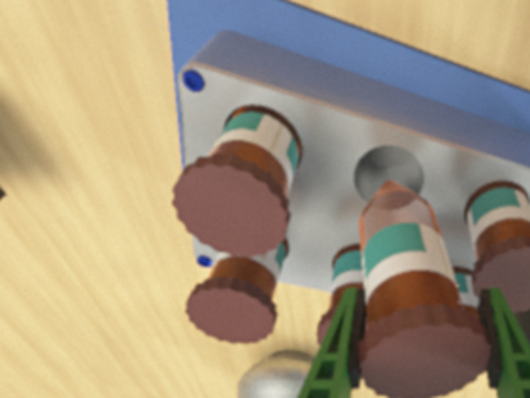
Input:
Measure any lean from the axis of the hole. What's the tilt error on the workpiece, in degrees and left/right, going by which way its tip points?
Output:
6° left

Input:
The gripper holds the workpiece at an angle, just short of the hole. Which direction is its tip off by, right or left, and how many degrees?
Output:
Left, 6 degrees

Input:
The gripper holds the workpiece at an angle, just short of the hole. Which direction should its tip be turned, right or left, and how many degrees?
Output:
Right, 6 degrees

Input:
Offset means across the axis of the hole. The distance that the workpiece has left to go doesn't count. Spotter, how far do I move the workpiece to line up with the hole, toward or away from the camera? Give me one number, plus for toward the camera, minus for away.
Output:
-3 mm

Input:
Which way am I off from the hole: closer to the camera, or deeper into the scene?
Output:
Closer to the camera.

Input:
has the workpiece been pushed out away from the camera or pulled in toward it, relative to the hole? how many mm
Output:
pulled in toward the camera, 3 mm
